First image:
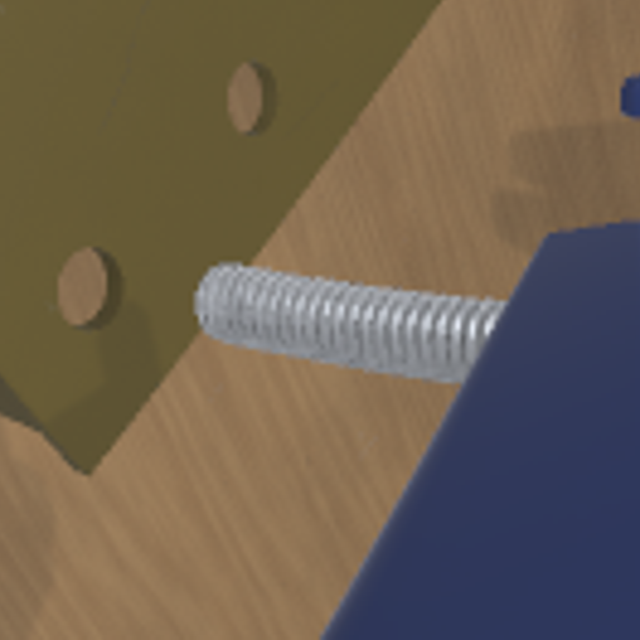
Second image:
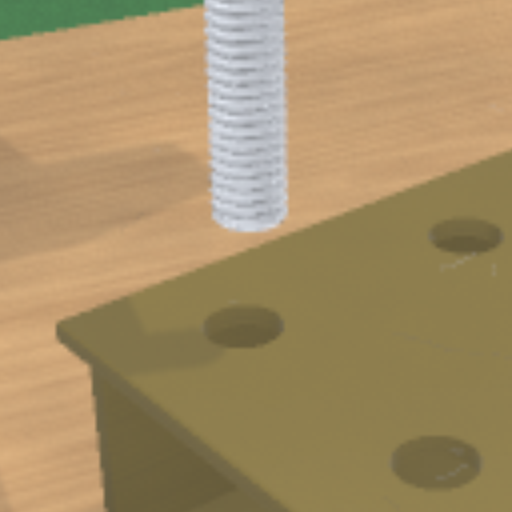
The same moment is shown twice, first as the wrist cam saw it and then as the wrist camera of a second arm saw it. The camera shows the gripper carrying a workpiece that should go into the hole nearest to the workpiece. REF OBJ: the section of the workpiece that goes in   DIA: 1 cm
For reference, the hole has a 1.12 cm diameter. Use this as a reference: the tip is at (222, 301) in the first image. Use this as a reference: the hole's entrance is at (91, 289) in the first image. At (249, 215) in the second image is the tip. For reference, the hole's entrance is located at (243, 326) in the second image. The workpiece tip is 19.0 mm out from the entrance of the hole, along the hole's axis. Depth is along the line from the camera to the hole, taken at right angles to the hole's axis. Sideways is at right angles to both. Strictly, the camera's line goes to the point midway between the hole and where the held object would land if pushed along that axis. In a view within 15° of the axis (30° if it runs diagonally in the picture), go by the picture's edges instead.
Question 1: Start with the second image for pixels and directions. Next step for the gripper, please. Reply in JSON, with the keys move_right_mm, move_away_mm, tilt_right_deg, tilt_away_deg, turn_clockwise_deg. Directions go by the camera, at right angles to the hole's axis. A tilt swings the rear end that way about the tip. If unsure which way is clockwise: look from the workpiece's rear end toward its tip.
{"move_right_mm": -1.6, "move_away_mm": 3.7, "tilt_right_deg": -1, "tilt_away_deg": 0, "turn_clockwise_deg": 0}
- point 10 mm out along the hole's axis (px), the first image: (147, 305)
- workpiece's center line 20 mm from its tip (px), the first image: (361, 326)
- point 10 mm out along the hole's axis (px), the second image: (240, 262)
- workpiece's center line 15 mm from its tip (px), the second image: (247, 108)
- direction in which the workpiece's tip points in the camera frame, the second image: [-0.01, 0.85, 0.53]
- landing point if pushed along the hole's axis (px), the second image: (255, 340)
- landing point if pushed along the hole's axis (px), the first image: (111, 273)
